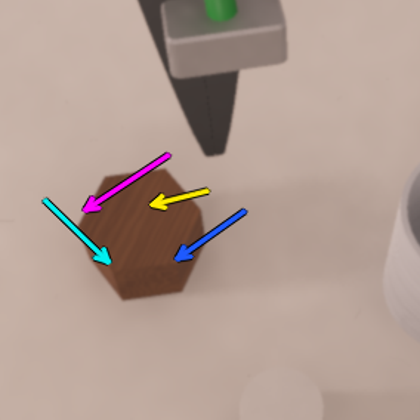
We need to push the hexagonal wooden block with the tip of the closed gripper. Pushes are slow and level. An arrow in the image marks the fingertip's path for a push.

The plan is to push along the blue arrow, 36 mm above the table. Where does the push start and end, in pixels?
From (244, 211) to (177, 258)

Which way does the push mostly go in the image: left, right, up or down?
left

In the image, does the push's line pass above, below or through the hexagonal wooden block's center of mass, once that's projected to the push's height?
Below it

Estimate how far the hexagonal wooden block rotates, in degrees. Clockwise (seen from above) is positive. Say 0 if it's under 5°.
25
